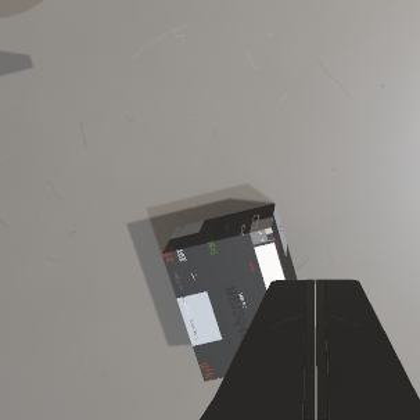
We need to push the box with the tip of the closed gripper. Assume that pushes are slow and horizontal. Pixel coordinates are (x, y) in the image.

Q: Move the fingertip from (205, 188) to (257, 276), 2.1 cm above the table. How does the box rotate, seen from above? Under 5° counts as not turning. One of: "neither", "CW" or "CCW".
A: CW
